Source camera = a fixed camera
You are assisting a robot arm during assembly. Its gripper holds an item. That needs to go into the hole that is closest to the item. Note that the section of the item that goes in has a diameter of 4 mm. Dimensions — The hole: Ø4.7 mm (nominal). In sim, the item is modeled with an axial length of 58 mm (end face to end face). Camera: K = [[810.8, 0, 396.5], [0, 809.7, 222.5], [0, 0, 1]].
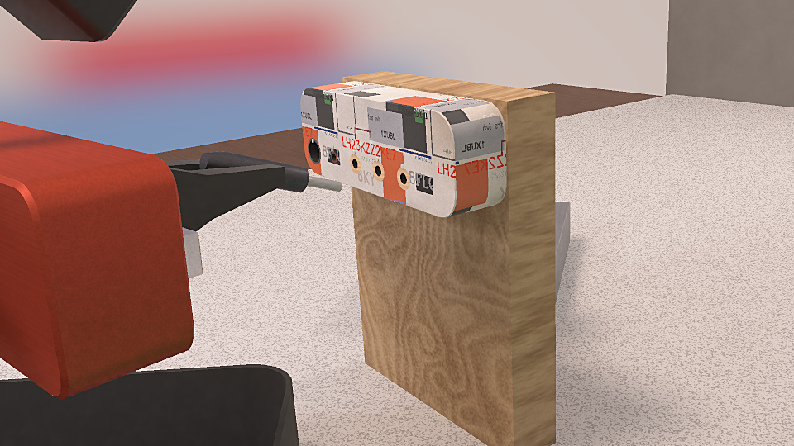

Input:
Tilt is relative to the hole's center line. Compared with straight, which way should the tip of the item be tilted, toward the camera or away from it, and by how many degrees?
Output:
Toward the camera, 8°

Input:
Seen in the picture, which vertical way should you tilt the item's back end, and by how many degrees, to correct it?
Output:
Down, 19°

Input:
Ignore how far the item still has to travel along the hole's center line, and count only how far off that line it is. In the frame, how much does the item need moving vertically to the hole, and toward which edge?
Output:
2.3 mm, toward the bottom edge

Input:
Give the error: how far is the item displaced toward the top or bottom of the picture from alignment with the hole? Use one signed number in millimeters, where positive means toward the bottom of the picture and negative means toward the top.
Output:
-2.3 mm

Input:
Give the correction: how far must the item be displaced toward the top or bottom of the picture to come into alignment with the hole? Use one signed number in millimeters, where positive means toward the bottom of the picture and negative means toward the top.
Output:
+2.3 mm

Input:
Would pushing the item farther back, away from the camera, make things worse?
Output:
Yes

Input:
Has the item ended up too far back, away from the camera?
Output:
Yes

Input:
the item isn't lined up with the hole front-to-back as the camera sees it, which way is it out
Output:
back, away from the camera
